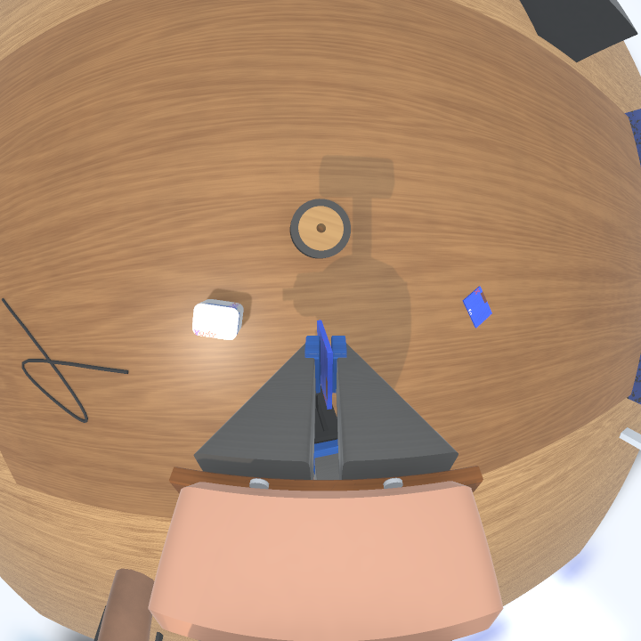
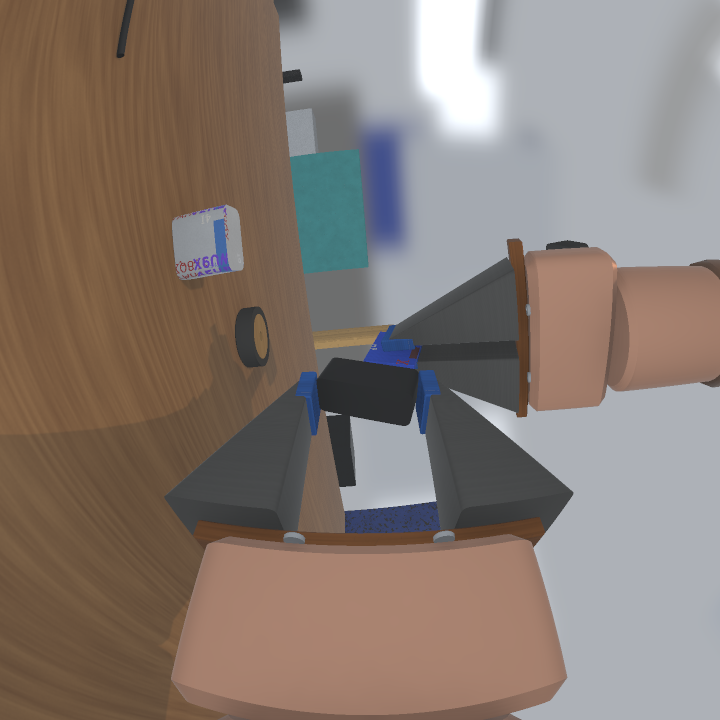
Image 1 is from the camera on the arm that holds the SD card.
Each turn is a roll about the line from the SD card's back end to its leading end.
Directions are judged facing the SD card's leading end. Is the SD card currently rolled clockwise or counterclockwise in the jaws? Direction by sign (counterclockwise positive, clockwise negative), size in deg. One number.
-10.7

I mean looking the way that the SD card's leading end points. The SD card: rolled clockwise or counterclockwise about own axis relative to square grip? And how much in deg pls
Counterclockwise, 10.7°

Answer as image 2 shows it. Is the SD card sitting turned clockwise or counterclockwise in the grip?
Clockwise

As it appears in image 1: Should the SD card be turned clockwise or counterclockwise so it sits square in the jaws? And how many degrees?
Clockwise, 10.7°

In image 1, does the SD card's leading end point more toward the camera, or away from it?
Away
